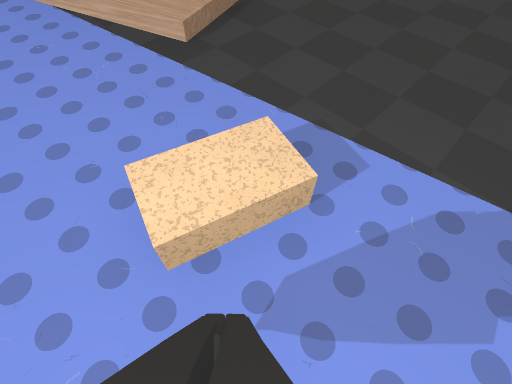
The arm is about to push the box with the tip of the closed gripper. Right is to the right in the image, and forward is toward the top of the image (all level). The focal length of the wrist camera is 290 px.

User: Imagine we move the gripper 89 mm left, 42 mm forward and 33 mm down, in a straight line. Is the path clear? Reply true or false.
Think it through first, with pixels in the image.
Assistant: Path of the gripper's tip: (225, 335) to (74, 263)
Height above the table: 17 mm to -16 mm
After 39 mm, a finger hits the table at (151, 319).
Answer: false
